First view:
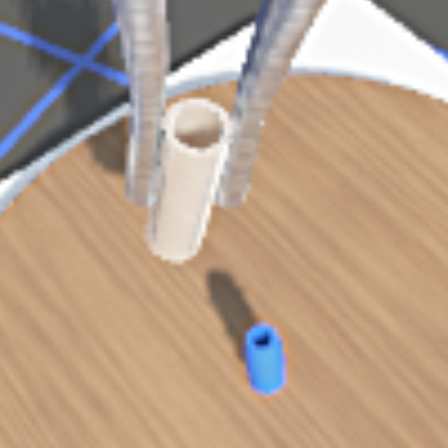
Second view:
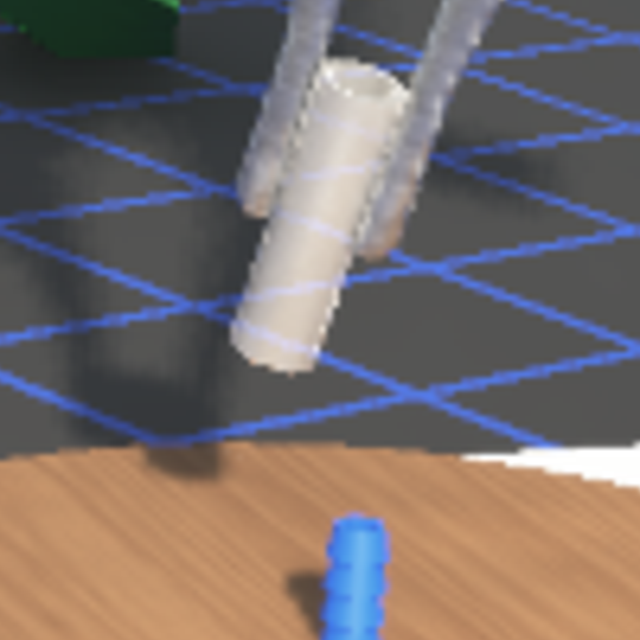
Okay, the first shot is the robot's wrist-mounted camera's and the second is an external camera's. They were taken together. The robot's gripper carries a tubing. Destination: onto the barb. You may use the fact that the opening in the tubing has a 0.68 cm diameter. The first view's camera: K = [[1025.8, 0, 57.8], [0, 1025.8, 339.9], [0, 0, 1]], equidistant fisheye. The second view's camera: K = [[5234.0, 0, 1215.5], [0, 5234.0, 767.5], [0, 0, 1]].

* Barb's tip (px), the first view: [261, 338]
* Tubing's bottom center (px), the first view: [173, 236]
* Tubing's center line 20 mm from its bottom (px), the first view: [188, 171]
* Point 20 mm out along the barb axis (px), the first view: [252, 271]
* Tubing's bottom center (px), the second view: [272, 351]
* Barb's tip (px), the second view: [360, 524]
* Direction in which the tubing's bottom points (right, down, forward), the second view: [-0.37, 0.81, 0.45]
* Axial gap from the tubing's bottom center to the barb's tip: 13.1 mm
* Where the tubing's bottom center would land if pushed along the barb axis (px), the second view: [262, 473]
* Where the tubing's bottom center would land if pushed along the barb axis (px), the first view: [184, 280]
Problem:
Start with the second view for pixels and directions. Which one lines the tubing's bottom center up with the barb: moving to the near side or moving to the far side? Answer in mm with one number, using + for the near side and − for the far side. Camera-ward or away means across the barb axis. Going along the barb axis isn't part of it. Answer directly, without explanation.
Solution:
13.8
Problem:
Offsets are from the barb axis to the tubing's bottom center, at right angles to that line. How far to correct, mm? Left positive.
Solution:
-10.1 mm
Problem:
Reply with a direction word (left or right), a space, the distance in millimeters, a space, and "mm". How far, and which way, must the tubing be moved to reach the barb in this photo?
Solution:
right 10.1 mm
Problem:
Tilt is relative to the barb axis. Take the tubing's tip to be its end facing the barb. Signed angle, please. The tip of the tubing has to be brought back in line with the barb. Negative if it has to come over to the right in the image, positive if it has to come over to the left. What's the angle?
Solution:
-12.7°
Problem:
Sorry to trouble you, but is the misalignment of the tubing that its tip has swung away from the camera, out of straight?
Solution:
Yes
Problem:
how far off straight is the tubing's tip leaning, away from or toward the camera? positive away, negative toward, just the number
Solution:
+10.0°
